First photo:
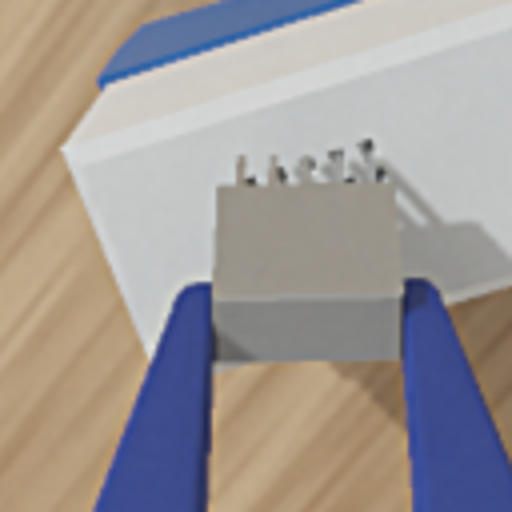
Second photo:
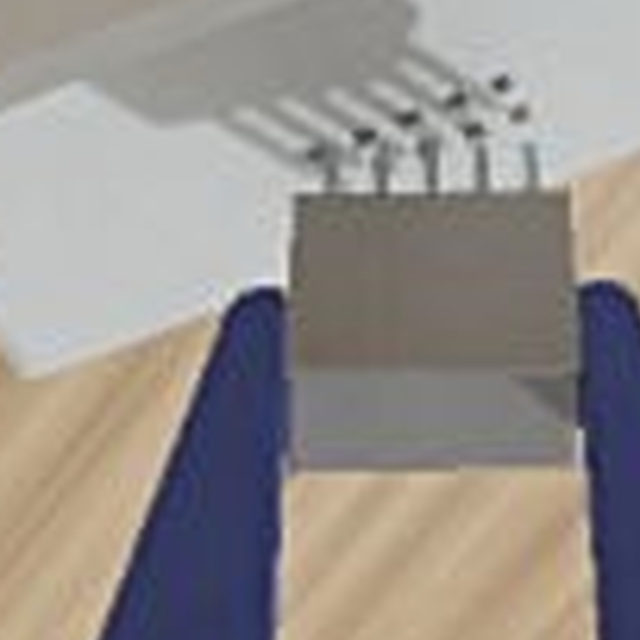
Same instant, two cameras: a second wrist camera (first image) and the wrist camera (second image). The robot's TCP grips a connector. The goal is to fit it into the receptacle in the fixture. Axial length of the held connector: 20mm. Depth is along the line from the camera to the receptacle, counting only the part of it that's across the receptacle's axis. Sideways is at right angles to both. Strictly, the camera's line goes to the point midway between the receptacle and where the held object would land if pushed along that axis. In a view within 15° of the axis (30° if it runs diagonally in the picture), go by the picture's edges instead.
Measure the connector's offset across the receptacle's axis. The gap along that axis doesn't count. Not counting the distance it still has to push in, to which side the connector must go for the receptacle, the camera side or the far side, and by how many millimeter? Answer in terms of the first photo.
To the far side, 1.1 mm.

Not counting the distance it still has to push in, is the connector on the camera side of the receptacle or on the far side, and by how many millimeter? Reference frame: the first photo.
On the camera side, 1.1 mm.

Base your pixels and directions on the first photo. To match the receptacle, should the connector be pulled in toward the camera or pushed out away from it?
Pushed out

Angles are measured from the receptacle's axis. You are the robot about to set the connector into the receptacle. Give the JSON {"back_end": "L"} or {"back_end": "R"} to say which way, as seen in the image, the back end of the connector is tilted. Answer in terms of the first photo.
{"back_end": "R"}

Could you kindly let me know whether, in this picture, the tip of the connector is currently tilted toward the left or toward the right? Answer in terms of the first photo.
The tip is tilted toward the left.

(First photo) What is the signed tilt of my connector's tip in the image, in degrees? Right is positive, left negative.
-12.3°

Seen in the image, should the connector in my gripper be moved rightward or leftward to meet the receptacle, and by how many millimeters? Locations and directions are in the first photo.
Rightward, 0.9 mm

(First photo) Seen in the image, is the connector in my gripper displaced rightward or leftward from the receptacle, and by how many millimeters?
Leftward, 0.9 mm

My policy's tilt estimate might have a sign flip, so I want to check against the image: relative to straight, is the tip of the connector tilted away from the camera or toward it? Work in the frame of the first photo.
The tip is tilted toward the camera.

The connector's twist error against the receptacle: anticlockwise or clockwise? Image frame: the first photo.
The twist error is clockwise.
